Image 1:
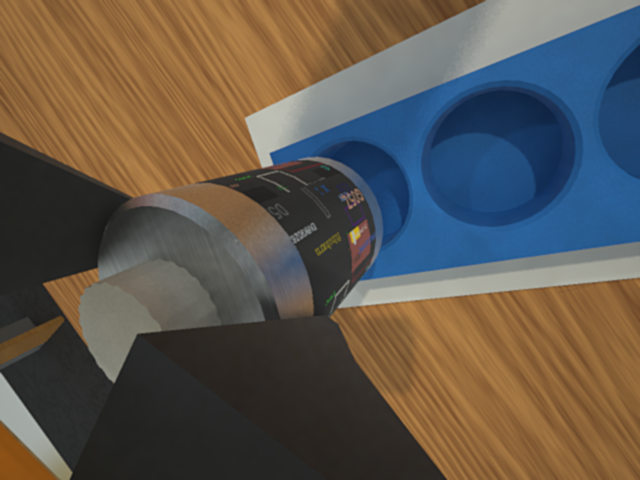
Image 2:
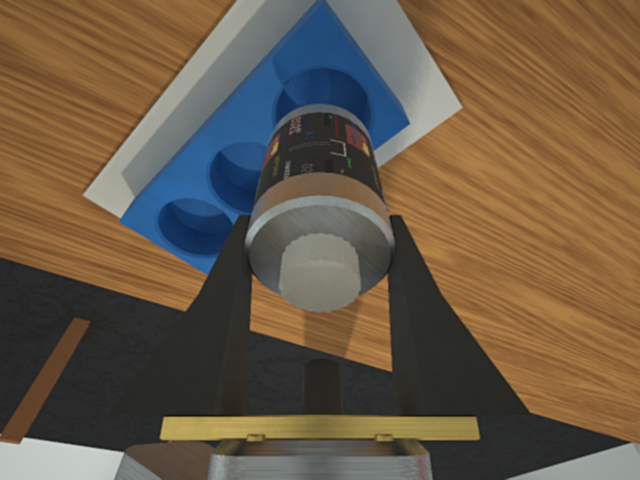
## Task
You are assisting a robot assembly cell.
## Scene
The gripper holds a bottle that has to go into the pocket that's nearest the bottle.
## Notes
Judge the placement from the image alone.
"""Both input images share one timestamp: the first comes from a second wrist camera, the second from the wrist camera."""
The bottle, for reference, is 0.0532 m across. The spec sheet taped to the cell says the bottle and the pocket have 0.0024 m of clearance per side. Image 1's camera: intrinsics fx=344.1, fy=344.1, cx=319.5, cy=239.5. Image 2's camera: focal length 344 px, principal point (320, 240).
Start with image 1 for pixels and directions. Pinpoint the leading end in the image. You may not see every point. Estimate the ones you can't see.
(320, 223)

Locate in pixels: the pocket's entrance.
(351, 199)

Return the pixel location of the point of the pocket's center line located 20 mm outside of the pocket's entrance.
(336, 208)

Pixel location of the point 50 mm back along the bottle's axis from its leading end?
(246, 270)

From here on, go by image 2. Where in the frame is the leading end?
(320, 154)

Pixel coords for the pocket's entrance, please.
(323, 120)

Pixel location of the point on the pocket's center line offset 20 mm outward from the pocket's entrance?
(323, 135)

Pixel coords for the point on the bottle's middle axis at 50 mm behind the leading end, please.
(320, 215)

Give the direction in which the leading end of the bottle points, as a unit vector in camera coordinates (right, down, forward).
[0.00, -0.68, 0.74]

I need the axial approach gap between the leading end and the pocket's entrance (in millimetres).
41.2 mm

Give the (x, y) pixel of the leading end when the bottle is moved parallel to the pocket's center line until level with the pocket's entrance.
(320, 120)

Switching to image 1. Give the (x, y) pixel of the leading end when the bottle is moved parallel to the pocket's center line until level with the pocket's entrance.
(354, 201)

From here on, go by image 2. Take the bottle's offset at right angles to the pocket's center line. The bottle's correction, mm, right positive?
1.9 mm
